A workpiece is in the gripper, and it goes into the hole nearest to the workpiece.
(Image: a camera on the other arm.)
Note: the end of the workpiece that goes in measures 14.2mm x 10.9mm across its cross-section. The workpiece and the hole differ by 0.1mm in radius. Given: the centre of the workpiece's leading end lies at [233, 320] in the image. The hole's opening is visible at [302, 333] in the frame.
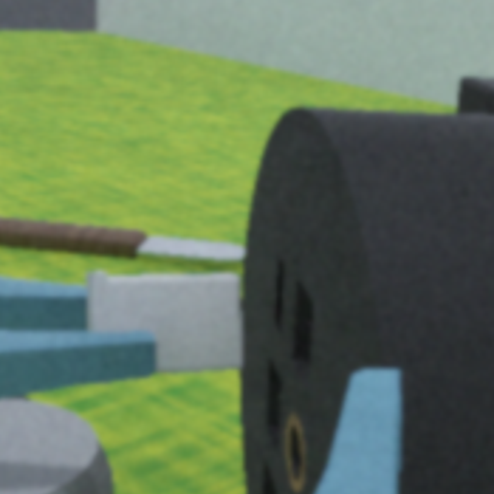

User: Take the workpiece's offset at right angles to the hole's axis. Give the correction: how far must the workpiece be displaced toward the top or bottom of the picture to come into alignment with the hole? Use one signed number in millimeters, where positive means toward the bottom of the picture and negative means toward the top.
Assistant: +2 mm

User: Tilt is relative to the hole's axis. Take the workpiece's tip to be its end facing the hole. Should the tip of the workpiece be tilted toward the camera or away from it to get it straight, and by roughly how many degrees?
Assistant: Toward the camera, 3°

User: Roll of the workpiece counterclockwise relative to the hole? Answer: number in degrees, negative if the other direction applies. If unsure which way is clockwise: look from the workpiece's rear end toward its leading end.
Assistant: 18

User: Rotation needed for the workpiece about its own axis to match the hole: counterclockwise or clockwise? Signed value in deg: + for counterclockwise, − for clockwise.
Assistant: -18

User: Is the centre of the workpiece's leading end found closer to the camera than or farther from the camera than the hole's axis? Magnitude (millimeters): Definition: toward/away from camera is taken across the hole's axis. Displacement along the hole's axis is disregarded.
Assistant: Farther, 4 mm

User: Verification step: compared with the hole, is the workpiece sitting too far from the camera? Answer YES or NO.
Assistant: YES

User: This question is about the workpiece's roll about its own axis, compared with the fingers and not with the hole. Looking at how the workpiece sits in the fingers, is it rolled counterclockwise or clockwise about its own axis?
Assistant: Counterclockwise

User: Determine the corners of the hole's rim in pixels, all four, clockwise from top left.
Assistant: [297, 277], [313, 301], [308, 391], [292, 362]

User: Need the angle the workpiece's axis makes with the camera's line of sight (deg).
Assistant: 78°

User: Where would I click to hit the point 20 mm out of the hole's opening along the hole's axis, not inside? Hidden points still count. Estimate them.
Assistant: [168, 338]

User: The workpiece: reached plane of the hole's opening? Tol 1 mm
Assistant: No

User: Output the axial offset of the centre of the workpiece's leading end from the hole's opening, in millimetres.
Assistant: 10 mm

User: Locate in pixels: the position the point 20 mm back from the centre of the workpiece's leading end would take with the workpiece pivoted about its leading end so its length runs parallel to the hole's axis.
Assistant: [95, 325]

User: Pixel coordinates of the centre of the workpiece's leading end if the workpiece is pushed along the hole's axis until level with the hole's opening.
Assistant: [296, 318]

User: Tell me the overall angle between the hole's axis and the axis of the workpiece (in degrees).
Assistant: 3°
